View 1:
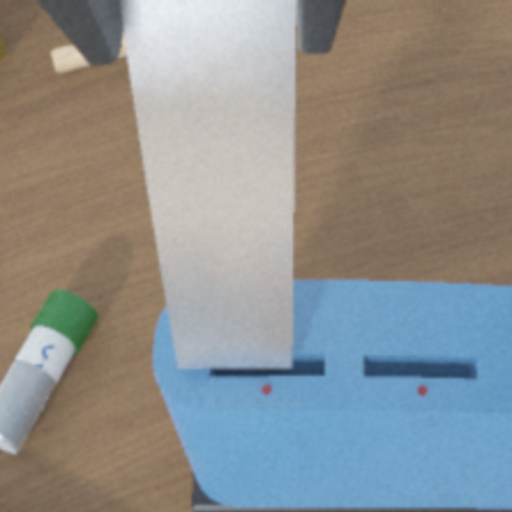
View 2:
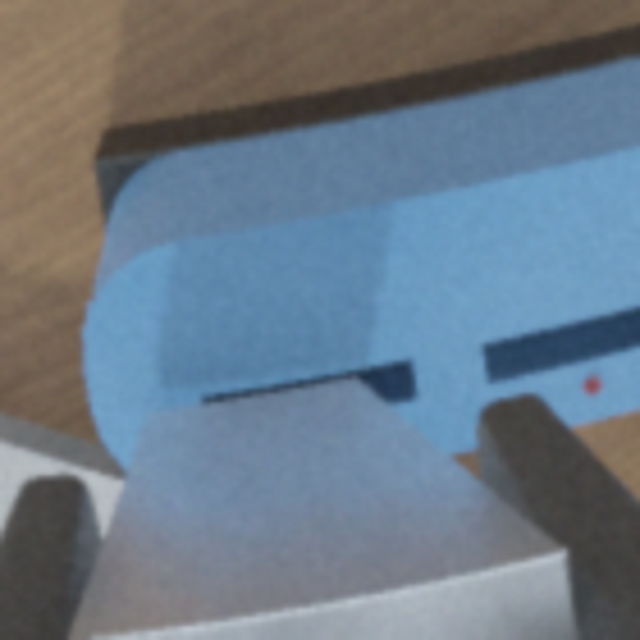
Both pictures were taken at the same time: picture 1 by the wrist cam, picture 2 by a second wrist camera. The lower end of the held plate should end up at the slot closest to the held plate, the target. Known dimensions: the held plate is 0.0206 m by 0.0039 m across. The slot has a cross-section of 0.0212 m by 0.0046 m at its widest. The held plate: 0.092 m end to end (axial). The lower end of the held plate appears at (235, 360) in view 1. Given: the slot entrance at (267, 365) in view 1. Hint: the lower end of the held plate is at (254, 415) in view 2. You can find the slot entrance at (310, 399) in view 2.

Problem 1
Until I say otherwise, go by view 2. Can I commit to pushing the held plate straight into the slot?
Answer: Not yet. Tilt the held plate's rear end 12° farther from the camera, pivoting on its tip. Shift the held plate 5.7 mm right. Then guide it straight in.
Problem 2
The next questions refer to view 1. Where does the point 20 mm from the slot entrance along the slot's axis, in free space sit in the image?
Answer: (261, 307)
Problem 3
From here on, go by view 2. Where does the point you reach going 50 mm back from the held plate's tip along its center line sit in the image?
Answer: (279, 494)
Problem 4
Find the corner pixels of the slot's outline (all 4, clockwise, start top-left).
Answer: (200, 396), (412, 358), (418, 399), (208, 437)
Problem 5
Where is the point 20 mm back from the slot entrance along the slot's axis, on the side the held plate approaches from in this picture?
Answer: (329, 467)
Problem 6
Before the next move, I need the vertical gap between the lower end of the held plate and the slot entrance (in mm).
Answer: 2.0 mm
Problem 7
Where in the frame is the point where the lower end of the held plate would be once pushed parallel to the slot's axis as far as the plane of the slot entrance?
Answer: (253, 409)
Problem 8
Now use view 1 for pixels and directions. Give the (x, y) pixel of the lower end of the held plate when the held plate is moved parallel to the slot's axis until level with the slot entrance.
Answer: (236, 365)
